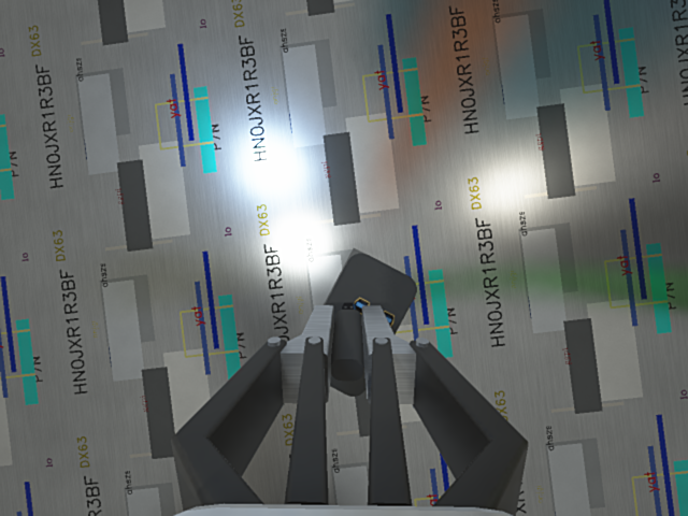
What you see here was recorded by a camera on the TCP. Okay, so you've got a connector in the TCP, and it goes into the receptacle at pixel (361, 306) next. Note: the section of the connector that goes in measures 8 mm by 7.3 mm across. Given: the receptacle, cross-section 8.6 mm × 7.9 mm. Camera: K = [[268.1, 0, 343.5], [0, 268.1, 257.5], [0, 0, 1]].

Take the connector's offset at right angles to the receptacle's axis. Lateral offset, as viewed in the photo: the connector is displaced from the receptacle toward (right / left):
Left

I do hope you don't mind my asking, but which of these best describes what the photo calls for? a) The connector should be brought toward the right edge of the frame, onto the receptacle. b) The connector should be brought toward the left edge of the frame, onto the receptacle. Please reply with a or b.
a

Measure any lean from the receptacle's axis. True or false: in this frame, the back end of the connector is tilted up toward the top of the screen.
False

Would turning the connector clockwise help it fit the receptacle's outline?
Yes.

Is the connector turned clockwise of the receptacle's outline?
No.
